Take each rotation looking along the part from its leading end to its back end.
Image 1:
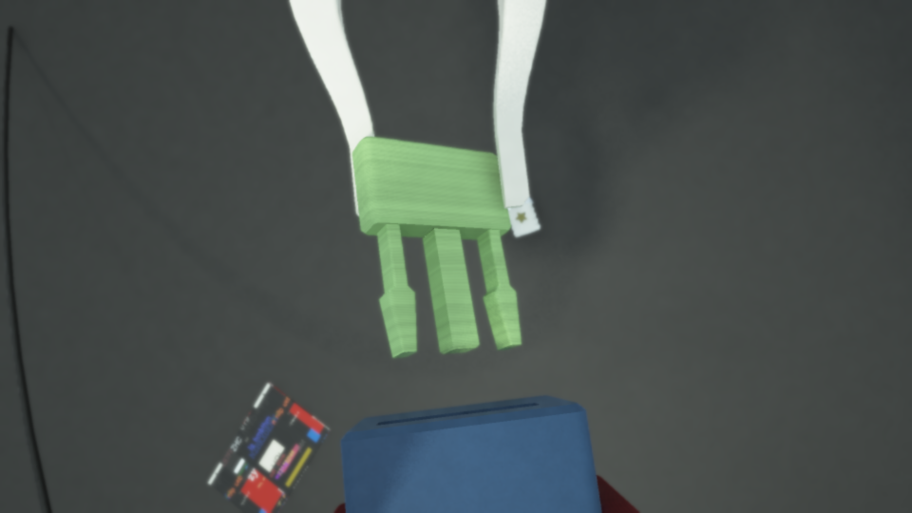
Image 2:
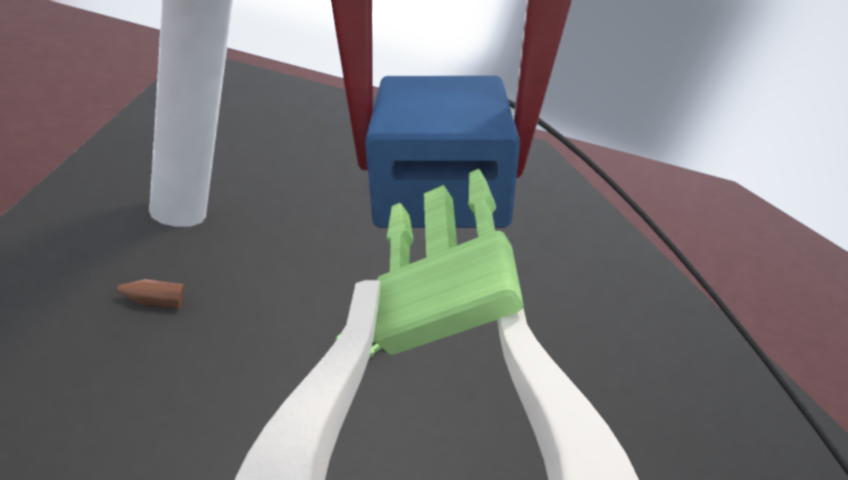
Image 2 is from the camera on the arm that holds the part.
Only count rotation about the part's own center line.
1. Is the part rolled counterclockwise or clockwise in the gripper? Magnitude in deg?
Clockwise, 27°
